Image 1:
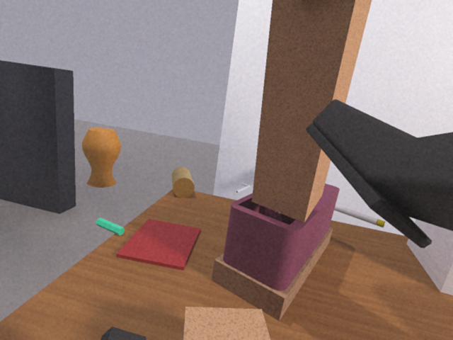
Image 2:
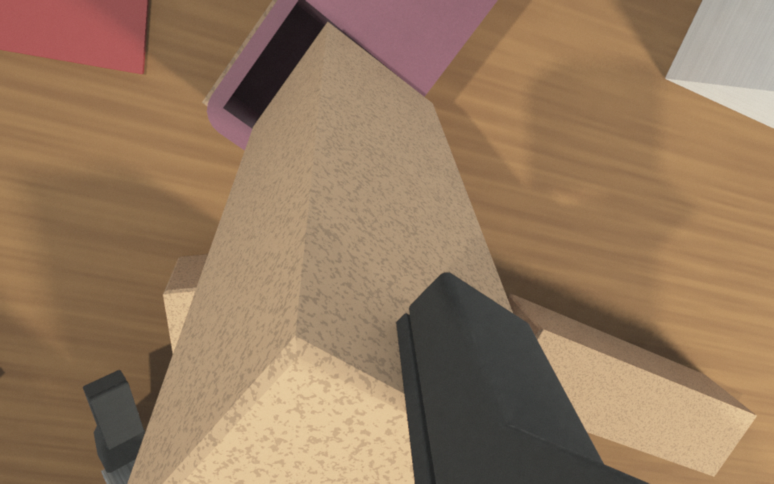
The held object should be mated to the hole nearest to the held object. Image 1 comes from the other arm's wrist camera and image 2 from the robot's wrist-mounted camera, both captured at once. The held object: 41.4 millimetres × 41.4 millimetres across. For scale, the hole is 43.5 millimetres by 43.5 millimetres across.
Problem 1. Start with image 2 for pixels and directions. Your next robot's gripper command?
Tilt the held object's back end 6° right and 13° toward the top of the picture, pivoting on its leading end. Move the held object 8 mm left and 5 mm toward the top of the picture. Then slide it straight in.
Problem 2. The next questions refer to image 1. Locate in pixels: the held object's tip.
(287, 199)
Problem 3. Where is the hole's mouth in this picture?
(274, 206)
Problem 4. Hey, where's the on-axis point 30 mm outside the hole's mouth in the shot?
(281, 171)
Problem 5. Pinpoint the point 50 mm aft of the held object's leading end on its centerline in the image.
(298, 140)
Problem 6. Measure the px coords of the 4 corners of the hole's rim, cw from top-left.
(237, 204), (262, 192), (308, 208), (289, 225)
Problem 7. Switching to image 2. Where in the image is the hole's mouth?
(316, 95)
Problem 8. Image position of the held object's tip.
(342, 114)
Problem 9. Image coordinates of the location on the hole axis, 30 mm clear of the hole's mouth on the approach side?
(323, 105)
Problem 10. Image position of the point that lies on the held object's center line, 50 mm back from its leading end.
(342, 181)
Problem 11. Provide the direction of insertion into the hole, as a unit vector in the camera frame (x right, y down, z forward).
[-0.18, -0.32, 0.93]
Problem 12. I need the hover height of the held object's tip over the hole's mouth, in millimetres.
9 mm
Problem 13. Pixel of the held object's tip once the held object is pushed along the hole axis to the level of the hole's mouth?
(339, 110)
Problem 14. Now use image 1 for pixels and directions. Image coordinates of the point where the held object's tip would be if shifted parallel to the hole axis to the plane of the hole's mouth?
(285, 210)
